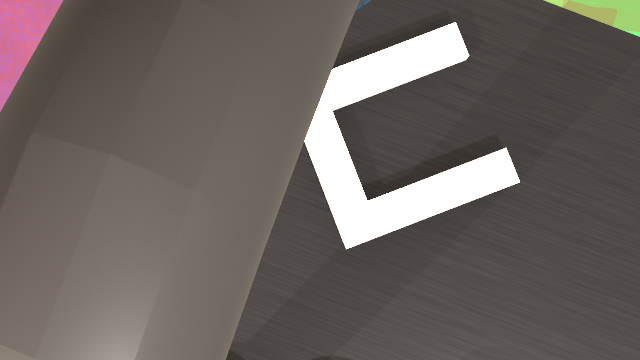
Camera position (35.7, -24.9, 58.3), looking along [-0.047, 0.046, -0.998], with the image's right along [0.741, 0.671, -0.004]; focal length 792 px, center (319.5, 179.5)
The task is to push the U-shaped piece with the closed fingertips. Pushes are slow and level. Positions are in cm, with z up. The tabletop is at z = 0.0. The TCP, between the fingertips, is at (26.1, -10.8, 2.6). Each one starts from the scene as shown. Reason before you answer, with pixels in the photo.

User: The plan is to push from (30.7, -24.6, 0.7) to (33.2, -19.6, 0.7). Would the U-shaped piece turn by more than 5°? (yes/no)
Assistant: Center of mass: (386, 141)
Path: (275, 183) to (346, 155)
The line of the push goes through the center of mass.
That leaves almost no lever to turn it.
Answer: no

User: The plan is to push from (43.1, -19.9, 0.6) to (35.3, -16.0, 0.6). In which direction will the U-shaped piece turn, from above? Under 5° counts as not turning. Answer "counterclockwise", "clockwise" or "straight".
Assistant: Center of mass: (386, 141)
Path: (445, 249) to (401, 138)
Looking along the push, its line passes 1.1 cm right of the center of mass.
Pushing on the right turns it counterclockwise.
Answer: counterclockwise
